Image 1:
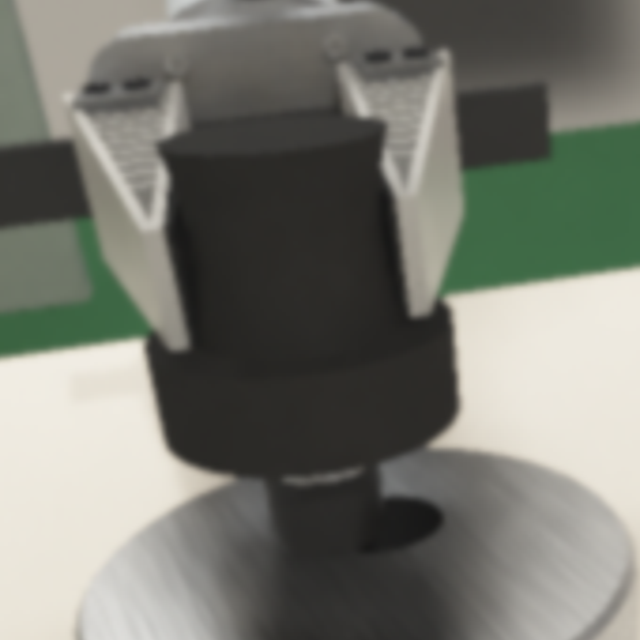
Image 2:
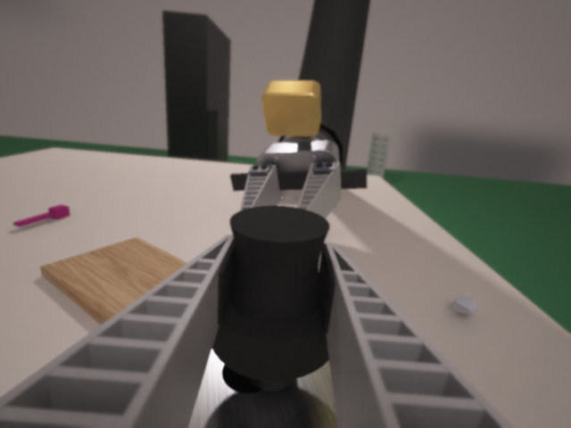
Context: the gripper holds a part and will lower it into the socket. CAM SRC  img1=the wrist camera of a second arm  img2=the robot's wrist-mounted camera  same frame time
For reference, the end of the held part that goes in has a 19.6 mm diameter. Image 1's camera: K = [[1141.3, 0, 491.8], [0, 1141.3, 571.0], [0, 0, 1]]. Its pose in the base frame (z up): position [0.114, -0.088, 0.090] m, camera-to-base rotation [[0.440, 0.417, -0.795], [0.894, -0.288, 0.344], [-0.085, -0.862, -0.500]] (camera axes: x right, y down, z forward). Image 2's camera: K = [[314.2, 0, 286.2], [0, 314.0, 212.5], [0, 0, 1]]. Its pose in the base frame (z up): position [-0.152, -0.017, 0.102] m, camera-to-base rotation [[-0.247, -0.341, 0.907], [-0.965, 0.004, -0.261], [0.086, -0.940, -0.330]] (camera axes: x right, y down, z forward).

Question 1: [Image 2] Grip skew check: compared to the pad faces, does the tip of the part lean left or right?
right

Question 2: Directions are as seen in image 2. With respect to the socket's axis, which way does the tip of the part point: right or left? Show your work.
Tip at [271, 371]
50 mm back along its center line: [277, 260]
If it were straight, that would be at [281, 260]
The difference has a component of 3.8 px left
At about 2.86 px/mm, that's 3.8 / 2.86 = 1.3 mm
Its top leans asin(1.3 / 50) = 1° that way, so its tip points right
So: right
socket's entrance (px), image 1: [383, 522]
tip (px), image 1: [330, 530]
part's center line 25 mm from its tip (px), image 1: [310, 392]
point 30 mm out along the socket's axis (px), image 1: [358, 357]
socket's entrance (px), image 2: [248, 370]
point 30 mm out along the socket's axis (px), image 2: [252, 307]
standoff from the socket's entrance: 0.4 mm
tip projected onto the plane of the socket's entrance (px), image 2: [271, 371]
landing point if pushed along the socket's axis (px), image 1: [330, 532]
